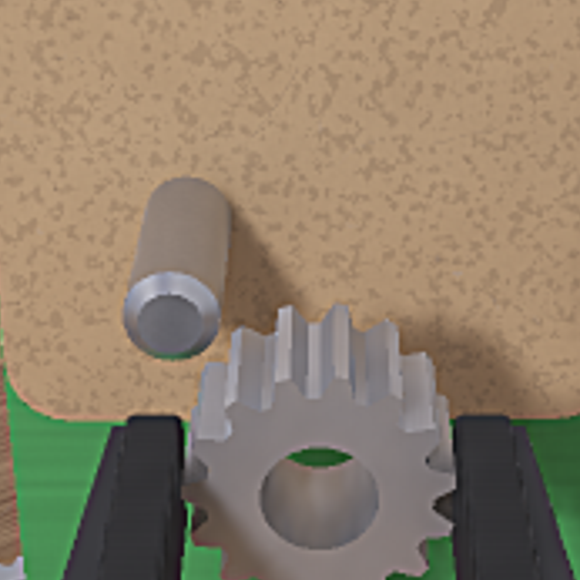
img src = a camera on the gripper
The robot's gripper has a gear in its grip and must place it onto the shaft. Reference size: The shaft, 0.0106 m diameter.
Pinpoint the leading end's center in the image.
(320, 419)

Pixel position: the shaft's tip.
(170, 324)

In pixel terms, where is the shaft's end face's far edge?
(168, 353)

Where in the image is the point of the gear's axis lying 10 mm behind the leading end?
(319, 465)

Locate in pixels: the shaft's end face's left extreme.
(137, 321)

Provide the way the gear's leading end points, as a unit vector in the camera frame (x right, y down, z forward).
[0.00, -0.49, 0.87]

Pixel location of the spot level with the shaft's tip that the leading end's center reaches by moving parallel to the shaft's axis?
(320, 398)

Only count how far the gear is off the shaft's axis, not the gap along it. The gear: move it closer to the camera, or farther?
Closer

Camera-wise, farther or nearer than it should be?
Farther

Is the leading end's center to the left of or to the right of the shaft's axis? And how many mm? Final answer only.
16.8 mm right

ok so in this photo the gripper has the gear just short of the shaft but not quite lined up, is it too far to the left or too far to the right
too far to the right
